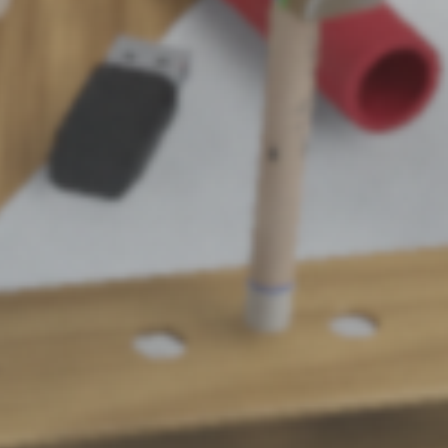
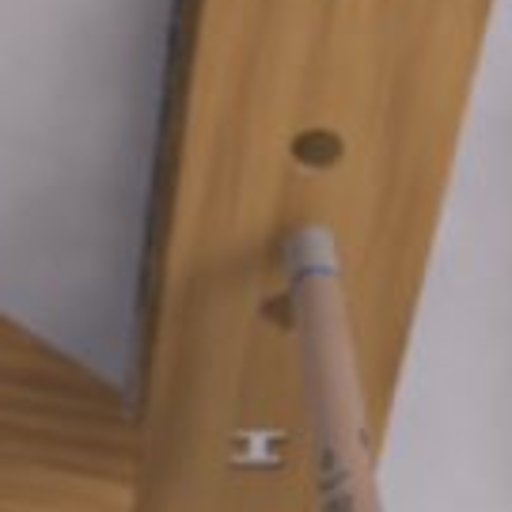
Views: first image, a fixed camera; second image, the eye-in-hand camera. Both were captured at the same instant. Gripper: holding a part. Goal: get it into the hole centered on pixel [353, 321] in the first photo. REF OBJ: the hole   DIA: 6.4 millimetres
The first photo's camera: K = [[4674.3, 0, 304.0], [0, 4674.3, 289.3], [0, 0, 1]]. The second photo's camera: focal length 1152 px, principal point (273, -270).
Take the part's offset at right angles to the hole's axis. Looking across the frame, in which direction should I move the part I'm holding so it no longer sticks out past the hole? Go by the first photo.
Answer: To the right.
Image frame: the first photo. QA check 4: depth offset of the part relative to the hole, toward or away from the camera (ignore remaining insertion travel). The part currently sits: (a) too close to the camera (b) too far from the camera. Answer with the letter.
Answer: a
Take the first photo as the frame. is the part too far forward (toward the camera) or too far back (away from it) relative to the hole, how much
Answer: too far forward, 5.2 mm
